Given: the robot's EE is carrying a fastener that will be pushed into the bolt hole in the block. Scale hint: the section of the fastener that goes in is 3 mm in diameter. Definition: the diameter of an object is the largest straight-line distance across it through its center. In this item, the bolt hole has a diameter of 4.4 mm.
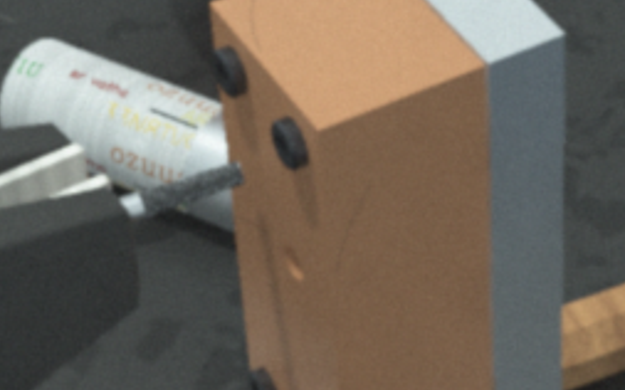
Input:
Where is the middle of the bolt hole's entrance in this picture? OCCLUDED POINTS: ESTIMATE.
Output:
(293, 261)
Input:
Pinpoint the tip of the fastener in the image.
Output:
(240, 172)
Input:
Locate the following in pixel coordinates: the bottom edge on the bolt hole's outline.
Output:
(300, 280)
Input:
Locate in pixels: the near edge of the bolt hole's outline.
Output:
(298, 260)
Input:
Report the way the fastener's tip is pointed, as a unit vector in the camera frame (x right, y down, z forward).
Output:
[0.90, -0.30, 0.31]
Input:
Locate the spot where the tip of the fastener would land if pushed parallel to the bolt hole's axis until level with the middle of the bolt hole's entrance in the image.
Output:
(252, 167)
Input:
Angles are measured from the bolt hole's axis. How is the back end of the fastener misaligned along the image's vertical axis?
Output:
Tilted up
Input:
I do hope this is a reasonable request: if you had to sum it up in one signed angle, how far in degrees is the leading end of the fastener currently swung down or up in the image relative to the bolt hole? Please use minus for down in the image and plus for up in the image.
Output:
-3°
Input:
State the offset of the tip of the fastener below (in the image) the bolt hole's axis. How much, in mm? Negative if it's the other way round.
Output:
-11.4
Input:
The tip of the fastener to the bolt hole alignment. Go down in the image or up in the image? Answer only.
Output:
down
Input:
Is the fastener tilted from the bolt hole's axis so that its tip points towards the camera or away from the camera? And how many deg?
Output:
4° towards
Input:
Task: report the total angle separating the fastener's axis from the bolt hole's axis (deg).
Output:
5
